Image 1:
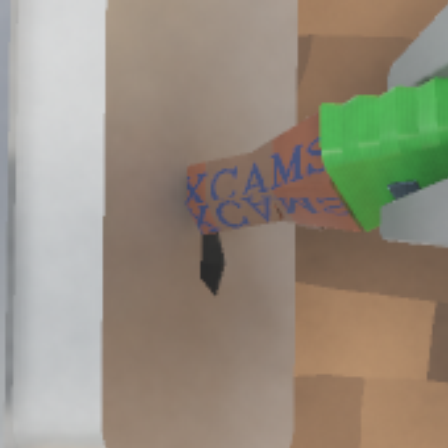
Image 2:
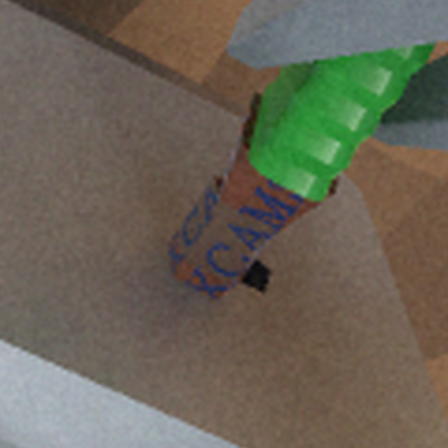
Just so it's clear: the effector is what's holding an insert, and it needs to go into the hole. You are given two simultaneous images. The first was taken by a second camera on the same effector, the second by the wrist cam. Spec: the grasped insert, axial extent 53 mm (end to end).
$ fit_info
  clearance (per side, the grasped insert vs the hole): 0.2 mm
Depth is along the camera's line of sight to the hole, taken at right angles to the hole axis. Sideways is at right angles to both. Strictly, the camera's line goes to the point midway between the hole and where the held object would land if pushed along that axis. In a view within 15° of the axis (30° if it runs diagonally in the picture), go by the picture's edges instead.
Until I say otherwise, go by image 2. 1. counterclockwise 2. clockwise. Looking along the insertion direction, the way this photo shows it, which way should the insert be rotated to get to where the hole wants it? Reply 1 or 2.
1
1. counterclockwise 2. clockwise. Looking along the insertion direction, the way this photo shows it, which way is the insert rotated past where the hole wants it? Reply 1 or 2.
2
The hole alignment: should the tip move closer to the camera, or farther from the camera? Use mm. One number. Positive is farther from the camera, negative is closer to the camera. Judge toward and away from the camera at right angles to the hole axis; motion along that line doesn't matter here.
9
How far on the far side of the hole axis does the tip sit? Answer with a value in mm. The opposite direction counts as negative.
-9
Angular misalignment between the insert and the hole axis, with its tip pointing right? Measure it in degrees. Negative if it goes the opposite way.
4.9
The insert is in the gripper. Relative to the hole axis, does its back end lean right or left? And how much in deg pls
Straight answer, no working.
left, 4.9 degrees
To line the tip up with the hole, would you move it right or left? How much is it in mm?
right, 2 mm
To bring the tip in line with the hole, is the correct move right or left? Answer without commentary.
right
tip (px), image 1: (197, 198)
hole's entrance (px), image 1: (212, 258)
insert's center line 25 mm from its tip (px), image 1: (415, 156)
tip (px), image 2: (199, 272)
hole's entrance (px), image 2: (238, 261)
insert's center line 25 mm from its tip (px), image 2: (337, 79)
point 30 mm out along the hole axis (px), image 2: (430, 45)
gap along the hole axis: 0 mm
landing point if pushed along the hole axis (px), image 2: (196, 275)
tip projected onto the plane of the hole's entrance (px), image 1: (193, 199)
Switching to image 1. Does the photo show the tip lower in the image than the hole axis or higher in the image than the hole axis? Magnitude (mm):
higher, 7 mm
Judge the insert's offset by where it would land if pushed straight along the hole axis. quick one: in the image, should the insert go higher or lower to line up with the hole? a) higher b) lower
b
